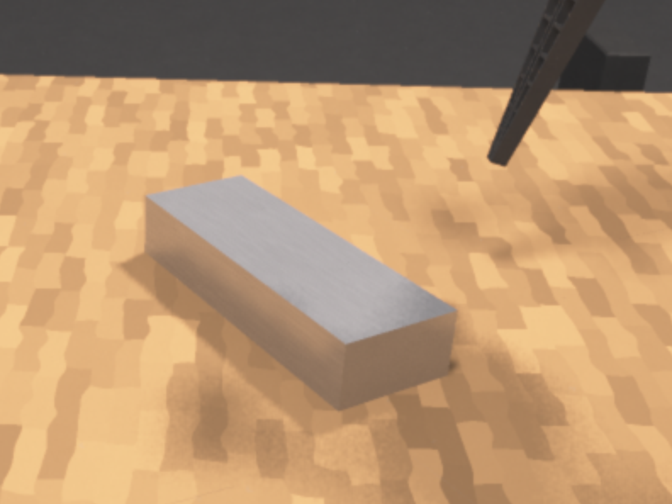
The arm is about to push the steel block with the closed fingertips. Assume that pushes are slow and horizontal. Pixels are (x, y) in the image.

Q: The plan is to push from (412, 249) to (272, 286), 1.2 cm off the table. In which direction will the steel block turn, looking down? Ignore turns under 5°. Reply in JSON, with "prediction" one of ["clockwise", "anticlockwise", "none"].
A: {"prediction": "none"}
